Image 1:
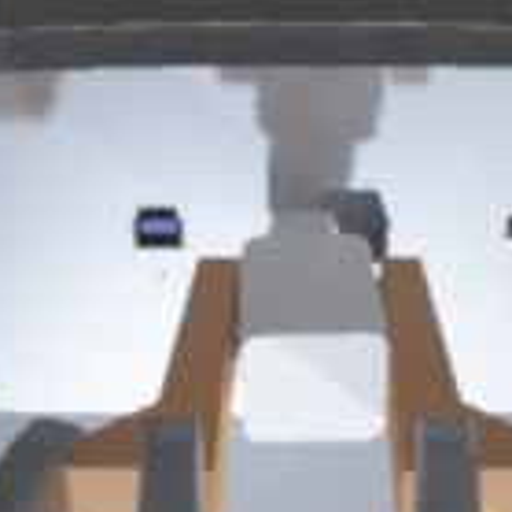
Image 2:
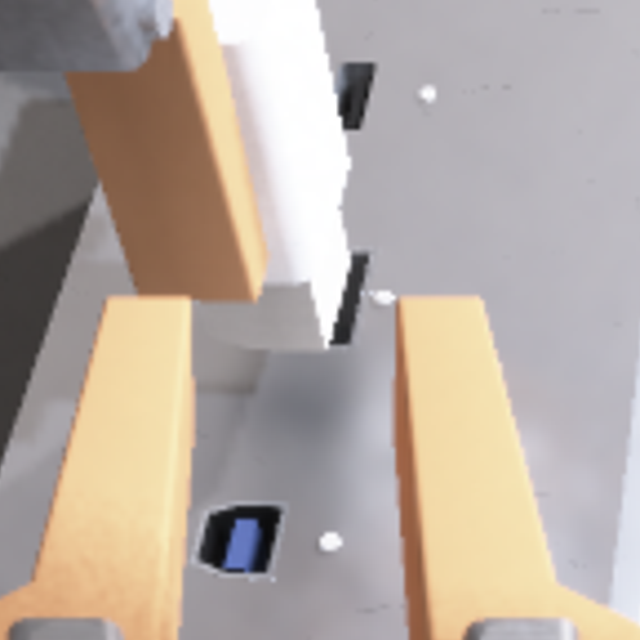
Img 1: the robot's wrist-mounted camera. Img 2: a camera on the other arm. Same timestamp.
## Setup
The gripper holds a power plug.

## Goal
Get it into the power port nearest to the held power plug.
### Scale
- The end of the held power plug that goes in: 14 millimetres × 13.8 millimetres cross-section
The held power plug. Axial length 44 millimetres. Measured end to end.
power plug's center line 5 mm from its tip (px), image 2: (269, 273)
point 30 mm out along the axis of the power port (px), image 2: (248, 103)
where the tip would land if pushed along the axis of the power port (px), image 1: (302, 230)

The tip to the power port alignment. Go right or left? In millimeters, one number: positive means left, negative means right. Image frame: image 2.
-3

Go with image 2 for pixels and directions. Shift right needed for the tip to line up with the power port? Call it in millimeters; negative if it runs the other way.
3
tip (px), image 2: (277, 306)
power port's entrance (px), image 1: (349, 227)
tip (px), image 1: (302, 249)
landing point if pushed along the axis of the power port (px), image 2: (290, 353)
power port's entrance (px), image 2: (299, 297)

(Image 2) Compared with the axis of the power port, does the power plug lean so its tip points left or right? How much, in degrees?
left, 1°
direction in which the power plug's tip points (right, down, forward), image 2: [0.18, 0.67, 0.72]

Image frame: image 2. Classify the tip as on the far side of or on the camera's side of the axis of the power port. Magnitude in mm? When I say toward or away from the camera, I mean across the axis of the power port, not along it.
camera's side, 8 mm

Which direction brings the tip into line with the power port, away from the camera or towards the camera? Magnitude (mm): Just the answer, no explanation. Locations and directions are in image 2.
away, 8 mm
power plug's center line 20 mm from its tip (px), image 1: (307, 304)
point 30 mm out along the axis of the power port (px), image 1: (356, 308)

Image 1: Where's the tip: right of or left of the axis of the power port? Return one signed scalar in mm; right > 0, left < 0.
-8

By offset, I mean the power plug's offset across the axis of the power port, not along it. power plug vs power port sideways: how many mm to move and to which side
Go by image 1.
8 mm, right
